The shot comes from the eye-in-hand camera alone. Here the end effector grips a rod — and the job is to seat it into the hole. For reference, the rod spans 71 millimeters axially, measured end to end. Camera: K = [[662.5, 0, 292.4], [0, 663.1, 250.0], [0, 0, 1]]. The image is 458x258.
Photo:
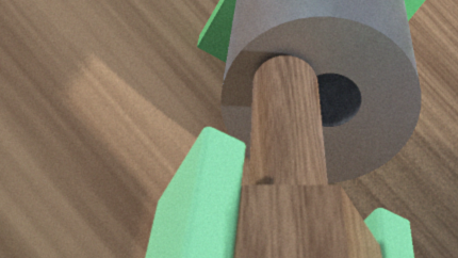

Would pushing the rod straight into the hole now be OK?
No. Tilt the rod's back end 2.7 degrees left and 3.9 degrees farther from the camera, pivoting on its tip. Shift the rod 10.1 mm right and 5.2 mm farther from the camera. Then slide it straight in.

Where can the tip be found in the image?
[285, 85]

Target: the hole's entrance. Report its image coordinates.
[329, 101]

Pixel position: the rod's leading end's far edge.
[285, 113]

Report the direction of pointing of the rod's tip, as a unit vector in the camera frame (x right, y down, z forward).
[-0.02, -0.69, 0.72]

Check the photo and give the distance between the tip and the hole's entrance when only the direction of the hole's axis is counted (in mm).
1.7

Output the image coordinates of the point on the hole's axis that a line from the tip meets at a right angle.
[329, 105]

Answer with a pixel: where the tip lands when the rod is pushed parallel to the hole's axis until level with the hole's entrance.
[285, 81]
